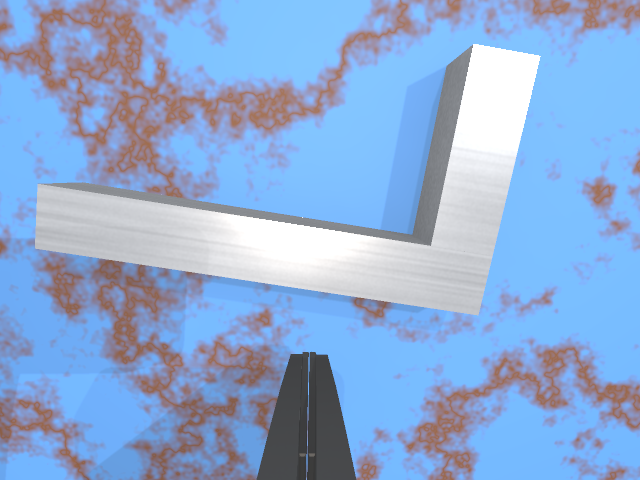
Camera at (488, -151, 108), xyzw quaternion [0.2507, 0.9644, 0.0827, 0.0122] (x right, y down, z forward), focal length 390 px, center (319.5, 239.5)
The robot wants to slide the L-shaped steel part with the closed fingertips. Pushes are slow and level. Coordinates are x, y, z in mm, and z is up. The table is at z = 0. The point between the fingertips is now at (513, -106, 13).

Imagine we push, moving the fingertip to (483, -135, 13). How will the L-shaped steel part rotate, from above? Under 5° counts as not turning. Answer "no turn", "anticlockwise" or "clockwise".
anticlockwise
